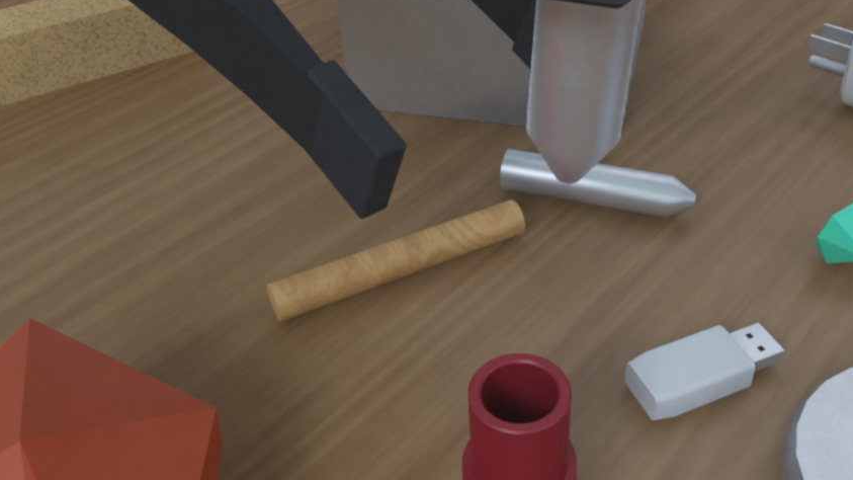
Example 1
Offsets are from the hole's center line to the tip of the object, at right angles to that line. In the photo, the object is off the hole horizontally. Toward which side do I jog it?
The left side

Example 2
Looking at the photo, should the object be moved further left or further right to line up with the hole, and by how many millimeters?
Further left, 7.6 mm

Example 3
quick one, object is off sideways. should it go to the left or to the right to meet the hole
to the left

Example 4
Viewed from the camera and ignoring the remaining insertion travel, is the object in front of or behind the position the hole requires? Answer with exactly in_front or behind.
in_front

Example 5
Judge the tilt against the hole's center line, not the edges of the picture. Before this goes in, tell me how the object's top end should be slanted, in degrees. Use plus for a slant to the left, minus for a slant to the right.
+4°

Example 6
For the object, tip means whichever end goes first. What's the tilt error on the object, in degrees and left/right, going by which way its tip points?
4° left

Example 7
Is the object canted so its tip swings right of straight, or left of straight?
Left
